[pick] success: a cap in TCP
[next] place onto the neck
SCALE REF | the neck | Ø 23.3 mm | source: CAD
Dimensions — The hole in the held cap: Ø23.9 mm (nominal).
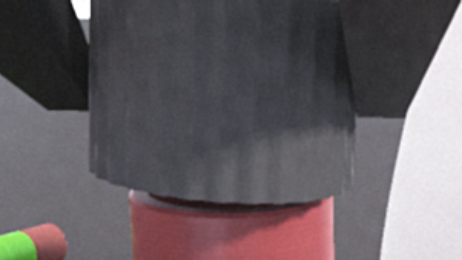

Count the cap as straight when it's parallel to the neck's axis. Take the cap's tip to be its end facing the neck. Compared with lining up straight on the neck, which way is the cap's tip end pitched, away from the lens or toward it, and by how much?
Toward the lens, 2°
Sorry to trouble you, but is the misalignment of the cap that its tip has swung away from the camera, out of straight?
No
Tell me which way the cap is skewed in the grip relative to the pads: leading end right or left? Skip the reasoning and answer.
left
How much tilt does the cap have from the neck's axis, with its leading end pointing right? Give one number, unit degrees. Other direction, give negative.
-4
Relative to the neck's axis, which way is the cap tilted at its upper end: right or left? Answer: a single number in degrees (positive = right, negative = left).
4
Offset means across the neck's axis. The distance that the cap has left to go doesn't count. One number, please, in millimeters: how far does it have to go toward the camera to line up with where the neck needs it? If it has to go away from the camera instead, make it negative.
-4.6 mm
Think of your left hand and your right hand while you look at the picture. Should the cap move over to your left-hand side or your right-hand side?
It should move over to the right-hand side.
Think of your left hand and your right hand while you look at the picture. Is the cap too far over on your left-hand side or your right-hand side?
It's too far over on the left-hand side.
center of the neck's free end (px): (231, 189)
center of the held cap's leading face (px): (222, 175)
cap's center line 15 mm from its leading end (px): (227, 37)
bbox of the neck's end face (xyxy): [132, 168, 328, 213]
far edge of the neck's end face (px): (230, 168)
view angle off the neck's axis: 77°
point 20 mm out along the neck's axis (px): (224, 10)
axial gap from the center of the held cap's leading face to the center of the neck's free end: 2.7 mm
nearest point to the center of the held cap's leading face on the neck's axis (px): (230, 166)
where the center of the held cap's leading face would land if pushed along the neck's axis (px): (223, 199)
